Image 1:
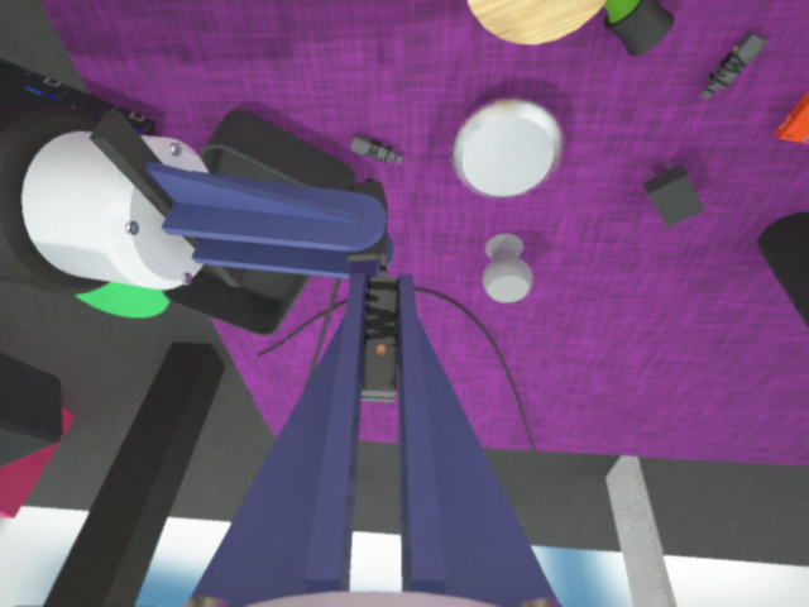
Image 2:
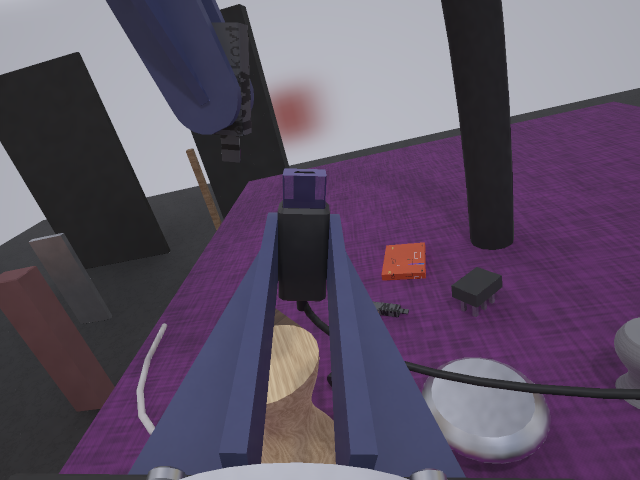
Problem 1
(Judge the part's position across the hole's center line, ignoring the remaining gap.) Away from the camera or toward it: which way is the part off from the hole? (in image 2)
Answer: away

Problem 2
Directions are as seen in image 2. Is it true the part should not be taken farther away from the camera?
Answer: Yes

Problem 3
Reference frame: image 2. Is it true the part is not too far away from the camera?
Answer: No

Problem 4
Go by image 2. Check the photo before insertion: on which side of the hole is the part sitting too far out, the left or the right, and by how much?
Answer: The left, 22 mm

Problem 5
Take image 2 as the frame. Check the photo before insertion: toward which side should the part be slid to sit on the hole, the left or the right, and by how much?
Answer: The right, 22 mm
